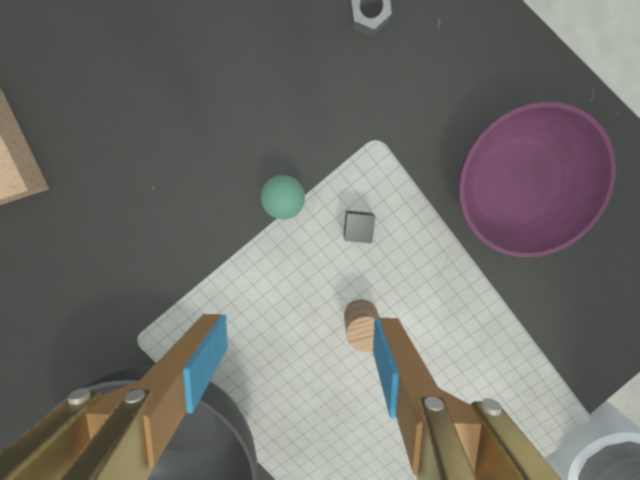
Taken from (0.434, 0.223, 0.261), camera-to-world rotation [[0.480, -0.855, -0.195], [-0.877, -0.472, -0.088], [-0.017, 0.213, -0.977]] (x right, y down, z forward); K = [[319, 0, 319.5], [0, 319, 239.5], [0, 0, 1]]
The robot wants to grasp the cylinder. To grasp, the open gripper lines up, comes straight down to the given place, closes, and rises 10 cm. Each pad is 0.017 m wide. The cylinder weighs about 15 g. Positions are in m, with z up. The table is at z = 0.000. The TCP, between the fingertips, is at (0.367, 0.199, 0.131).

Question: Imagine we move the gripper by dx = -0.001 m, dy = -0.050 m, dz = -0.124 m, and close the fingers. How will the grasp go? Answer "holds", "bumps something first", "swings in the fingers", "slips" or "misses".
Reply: misses

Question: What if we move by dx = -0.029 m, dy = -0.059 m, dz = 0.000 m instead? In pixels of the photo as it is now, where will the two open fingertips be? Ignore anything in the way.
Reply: (311, 434) and (447, 438)

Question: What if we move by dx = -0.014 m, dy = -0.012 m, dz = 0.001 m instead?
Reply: (237, 369) and (380, 372)

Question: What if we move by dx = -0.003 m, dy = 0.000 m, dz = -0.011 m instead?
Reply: (232, 323) and (367, 326)

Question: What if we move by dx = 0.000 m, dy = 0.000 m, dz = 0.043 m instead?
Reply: (185, 399) and (393, 405)

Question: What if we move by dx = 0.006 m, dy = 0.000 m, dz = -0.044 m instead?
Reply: (254, 286) and (367, 288)

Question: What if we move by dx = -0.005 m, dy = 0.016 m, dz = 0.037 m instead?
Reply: (142, 376) and (338, 381)

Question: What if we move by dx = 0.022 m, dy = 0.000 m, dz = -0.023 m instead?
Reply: (260, 273) and (389, 275)

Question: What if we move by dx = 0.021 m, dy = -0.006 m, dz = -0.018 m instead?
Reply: (267, 284) and (400, 287)
